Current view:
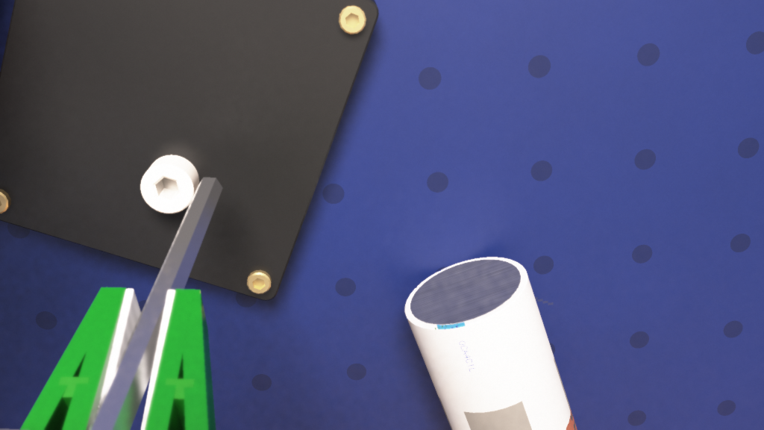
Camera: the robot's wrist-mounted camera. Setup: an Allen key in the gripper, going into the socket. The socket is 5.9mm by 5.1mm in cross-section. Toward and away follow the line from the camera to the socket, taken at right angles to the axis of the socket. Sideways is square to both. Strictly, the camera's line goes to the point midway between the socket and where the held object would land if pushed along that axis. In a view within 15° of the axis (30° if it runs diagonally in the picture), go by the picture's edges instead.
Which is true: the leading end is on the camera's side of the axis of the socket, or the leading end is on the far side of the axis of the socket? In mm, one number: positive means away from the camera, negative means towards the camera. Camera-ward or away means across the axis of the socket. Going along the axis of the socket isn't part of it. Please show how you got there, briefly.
Leading end at (210, 186), socket at (166, 189)
Gap along the axis ≈ 8.1 mm
Pushed straight in, it lands at (216, 175)
Its miss has a component of 36.0 px towards the camera
Scale that way ≈ 3.93 px/mm
Offset = 36.0 / 3.93 = 9.2 mm
Answer: -9.2
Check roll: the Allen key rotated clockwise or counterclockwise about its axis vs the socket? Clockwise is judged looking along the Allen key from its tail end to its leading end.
counterclockwise
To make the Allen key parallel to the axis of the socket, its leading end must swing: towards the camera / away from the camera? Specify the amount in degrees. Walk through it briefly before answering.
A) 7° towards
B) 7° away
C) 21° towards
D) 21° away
If it were straight, the Allen key would be seen about 22° from end-on
It's seen about 29° from end-on
Its tail end leans 29 - 22 = 7° away from the camera, so its leading end points towards the camera
Answer: B
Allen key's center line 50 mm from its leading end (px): (154, 320)
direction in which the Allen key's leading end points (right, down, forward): [-0.01, -0.49, 0.87]
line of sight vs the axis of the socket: 23°
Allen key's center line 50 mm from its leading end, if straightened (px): (162, 286)
